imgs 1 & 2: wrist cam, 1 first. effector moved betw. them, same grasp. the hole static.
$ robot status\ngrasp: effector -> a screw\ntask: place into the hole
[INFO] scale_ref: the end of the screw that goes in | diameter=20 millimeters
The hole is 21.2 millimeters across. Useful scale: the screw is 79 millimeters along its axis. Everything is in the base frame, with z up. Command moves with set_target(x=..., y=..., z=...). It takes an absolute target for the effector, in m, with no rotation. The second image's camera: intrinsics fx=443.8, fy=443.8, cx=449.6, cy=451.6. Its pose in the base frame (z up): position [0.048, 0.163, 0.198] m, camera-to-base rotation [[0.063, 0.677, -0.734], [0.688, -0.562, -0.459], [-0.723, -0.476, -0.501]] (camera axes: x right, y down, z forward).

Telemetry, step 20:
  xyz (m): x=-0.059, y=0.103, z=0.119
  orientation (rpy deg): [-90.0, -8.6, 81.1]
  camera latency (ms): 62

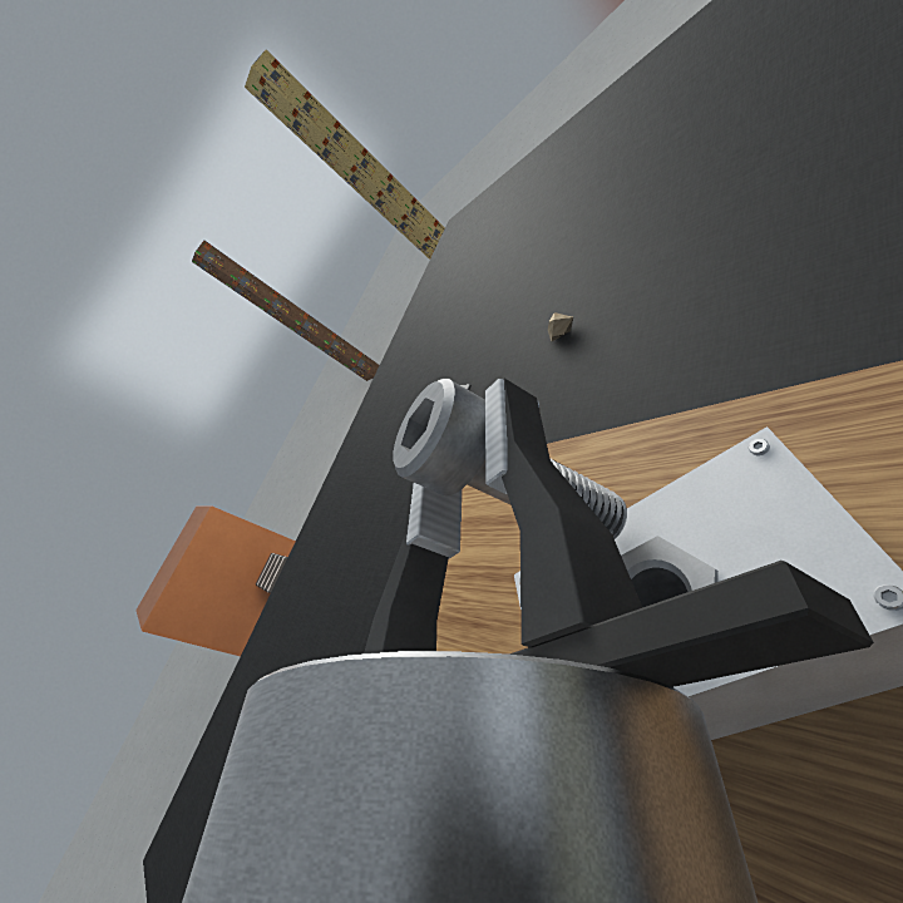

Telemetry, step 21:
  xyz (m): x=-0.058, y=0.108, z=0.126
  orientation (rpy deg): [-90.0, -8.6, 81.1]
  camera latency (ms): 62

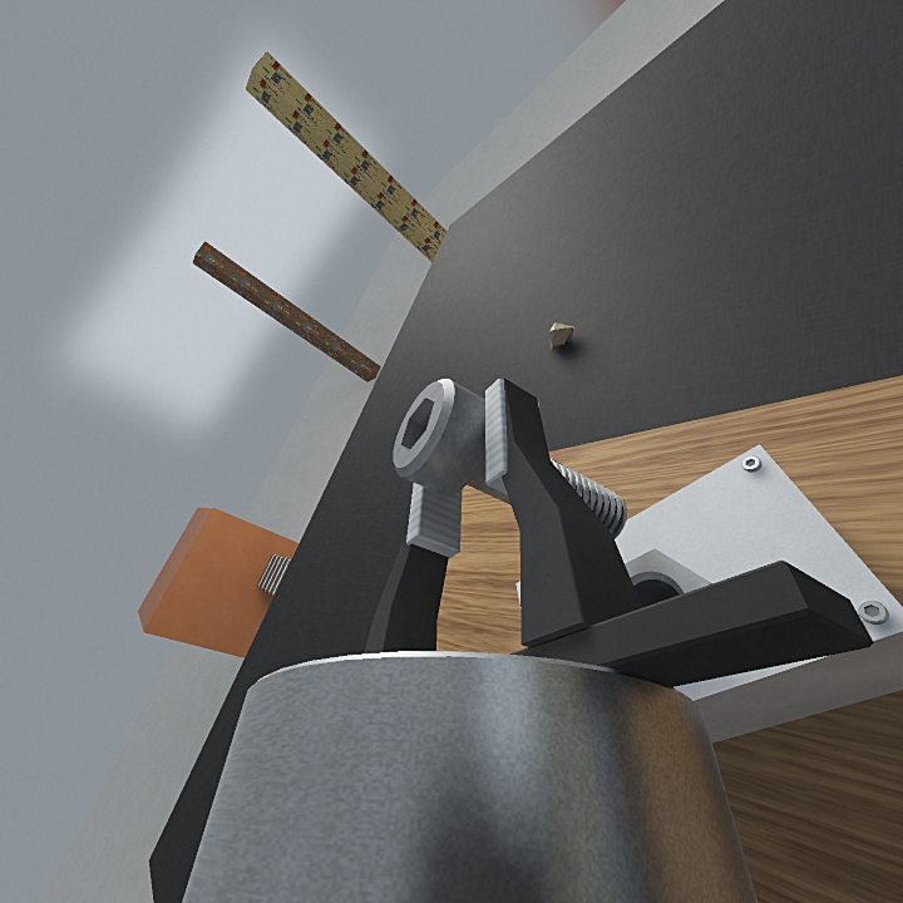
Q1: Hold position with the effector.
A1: set_target(x=-0.058, y=0.108, z=0.126)
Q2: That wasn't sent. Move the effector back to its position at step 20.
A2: set_target(x=-0.059, y=0.103, z=0.119)
